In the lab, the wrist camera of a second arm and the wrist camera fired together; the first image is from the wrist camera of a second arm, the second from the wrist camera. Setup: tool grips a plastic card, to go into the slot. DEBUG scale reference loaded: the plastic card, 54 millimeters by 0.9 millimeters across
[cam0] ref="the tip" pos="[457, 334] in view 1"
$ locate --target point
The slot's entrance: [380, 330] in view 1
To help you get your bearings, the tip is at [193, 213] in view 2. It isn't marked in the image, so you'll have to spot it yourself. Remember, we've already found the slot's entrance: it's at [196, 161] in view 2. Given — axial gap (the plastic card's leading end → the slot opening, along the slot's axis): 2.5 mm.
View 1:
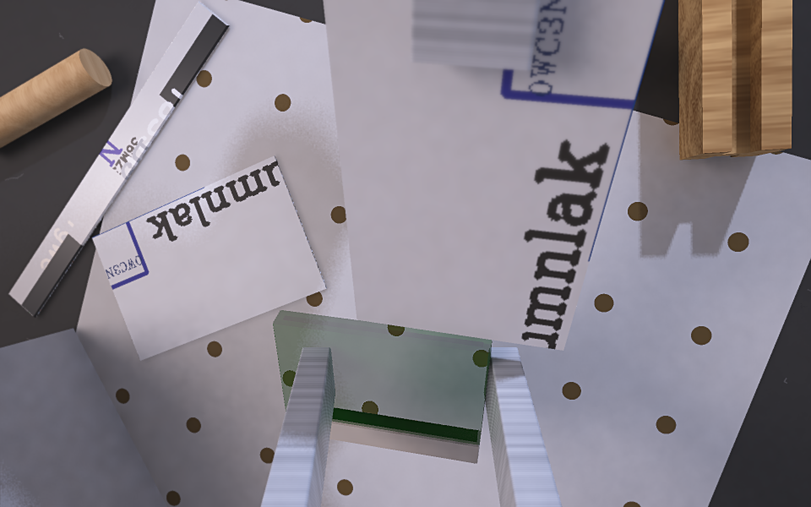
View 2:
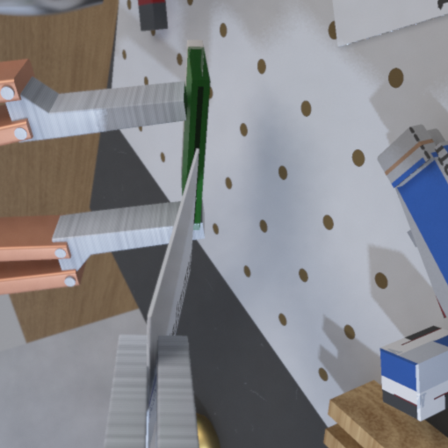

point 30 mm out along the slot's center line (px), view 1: [379, 234]
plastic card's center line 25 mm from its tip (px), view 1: [463, 264]
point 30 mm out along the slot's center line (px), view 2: [200, 205]
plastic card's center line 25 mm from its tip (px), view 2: [183, 253]
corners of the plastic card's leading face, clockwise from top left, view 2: [196, 151], [198, 152], [190, 267], [188, 267]
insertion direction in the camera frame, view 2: [-0.01, -0.58, 0.81]
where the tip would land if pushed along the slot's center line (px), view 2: [192, 210]
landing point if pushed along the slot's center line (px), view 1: [456, 341]

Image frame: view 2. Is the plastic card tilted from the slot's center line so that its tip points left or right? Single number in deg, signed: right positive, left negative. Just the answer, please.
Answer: 10

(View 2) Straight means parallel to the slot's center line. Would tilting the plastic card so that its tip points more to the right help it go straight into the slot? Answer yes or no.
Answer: no

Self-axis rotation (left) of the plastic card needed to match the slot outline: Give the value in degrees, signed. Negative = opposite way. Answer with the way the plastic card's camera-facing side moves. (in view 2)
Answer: 0

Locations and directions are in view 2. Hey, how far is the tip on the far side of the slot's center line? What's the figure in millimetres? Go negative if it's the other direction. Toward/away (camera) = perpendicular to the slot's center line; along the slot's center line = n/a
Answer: 20

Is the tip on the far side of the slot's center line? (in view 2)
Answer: yes

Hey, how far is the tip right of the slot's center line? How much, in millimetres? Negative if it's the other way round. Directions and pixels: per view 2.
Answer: -3

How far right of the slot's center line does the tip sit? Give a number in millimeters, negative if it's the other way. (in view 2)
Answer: -3
